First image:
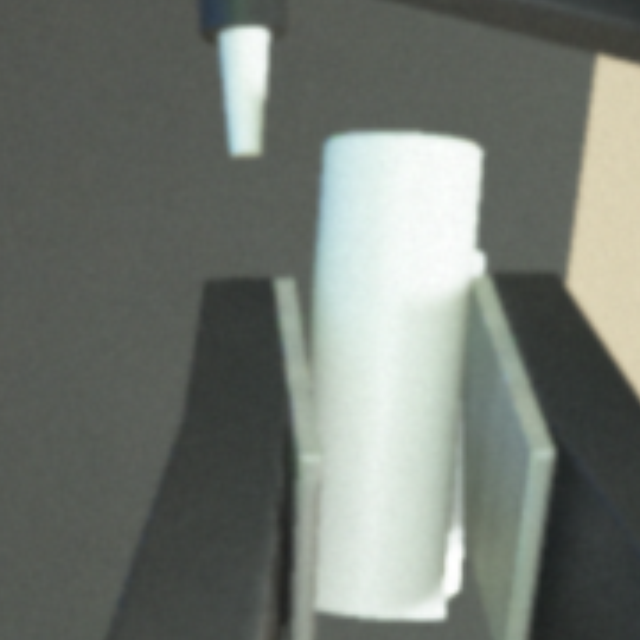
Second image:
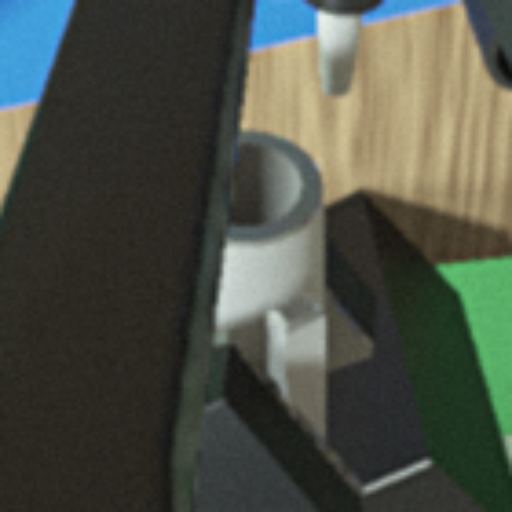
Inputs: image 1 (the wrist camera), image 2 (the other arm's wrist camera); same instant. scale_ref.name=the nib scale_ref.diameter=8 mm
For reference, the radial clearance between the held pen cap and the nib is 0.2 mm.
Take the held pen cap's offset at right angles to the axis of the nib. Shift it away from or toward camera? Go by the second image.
Away
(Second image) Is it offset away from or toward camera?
Toward
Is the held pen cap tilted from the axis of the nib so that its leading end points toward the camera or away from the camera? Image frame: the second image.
toward
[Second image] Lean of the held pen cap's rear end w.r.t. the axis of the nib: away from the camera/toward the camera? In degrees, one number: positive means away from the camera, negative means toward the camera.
5.4
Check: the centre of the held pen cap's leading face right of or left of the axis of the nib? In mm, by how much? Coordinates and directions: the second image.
6.8 mm left
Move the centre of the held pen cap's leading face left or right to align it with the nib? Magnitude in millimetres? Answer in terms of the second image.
6.8 mm right
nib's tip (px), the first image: x=245, y=154
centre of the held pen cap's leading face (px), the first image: x=402, y=145
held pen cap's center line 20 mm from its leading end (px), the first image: x=382, y=402
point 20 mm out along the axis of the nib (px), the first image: x=250, y=398
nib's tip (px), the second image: x=336, y=87
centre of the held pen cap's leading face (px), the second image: x=245, y=183
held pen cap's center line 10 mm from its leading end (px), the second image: x=248, y=271
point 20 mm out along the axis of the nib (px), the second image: x=325, y=268
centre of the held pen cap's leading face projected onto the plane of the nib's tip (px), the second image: x=245, y=176
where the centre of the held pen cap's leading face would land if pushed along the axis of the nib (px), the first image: x=402, y=136
